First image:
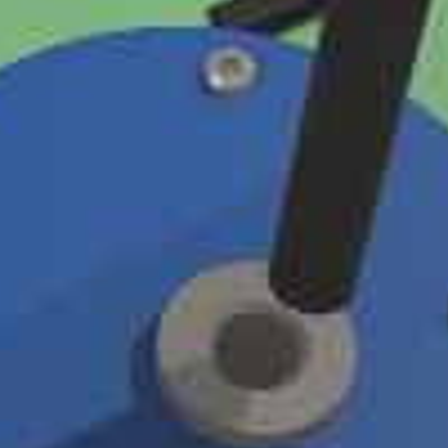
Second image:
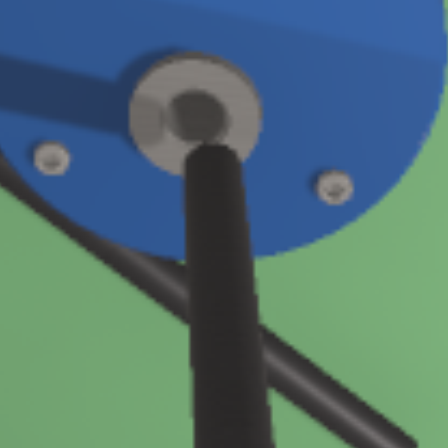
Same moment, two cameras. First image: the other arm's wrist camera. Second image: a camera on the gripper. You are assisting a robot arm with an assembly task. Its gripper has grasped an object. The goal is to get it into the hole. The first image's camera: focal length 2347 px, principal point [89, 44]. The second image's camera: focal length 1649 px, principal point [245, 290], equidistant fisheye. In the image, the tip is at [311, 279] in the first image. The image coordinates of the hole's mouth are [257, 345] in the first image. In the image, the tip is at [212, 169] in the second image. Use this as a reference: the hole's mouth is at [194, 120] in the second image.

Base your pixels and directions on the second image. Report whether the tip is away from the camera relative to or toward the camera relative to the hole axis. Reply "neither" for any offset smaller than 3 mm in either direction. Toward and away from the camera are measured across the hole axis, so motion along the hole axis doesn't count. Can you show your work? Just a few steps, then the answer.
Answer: The second image: tip at [212, 169], hole at [194, 120]
The first image: tip at [311, 279], hole at [257, 345]
Let g be the gap along the axis, d the offset away from the second image's camera, and s the offset to the right in the second image
s ≈ 4.3 mm
In the second image it looks 6.9 mm out along the axis: 0.45 g + 0.89 d - 0.02 s = 6.9
In the first image it looks 7.7 mm out along the axis: 0.52 g - 0.61 d + 0.6 s = 7.7
Solving: g = 12.0 mm, d = 1.8 mm
=> neither
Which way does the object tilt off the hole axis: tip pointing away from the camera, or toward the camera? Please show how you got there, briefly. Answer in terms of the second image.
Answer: Tip at [212, 169]
50 mm back along its center line: [225, 333]
If it were straight, that would be at [179, 348]
The difference has a component of 21.4 px toward the camera
At about 6.38 px/mm, that's 21.4 / 6.38 = 3.4 mm
Its rear end leans asin(3.4 / 50) = 4° that way, so its tip points away from the camera
=> Away
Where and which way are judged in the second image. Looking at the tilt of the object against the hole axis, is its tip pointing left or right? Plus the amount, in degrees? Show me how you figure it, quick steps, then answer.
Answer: Tip at [212, 169]
50 mm back along its center line: [225, 333]
If it were straight, that would be at [179, 348]
The difference has a component of 42.2 px right
At about 7.78 px/mm, that's 42.2 / 7.78 = 5.4 mm
Its rear end leans asin(5.4 / 50) = 6° that way, so its tip points left
=> 6° left
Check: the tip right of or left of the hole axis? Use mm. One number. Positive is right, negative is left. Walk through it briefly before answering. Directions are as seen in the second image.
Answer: Tip at [212, 169], hole at [194, 120]
Gap along the axis ≈ 11.9 mm
Pushed straight in, it lands at [218, 135]
Its miss has a component of 26.8 px right
Scale that way ≈ 6.22 px/mm
Offset = 26.8 / 6.22 = 4.3 mm
=> 4.3
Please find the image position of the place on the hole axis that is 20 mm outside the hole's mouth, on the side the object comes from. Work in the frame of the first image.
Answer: [274, 242]
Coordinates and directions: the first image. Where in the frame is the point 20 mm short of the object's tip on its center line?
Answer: [343, 149]
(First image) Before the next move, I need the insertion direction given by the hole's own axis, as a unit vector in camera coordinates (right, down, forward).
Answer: [-0.03, 0.62, 0.79]
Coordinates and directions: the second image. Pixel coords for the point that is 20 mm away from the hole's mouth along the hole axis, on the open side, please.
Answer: [181, 178]
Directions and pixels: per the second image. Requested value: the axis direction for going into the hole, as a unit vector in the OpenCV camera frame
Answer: [0.07, -0.53, 0.85]
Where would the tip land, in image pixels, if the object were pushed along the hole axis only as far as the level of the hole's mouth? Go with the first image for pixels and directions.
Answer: [300, 339]
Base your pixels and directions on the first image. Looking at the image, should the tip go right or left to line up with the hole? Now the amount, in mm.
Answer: 4.4 mm left
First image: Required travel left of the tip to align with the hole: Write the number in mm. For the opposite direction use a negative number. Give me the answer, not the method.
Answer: 4.4
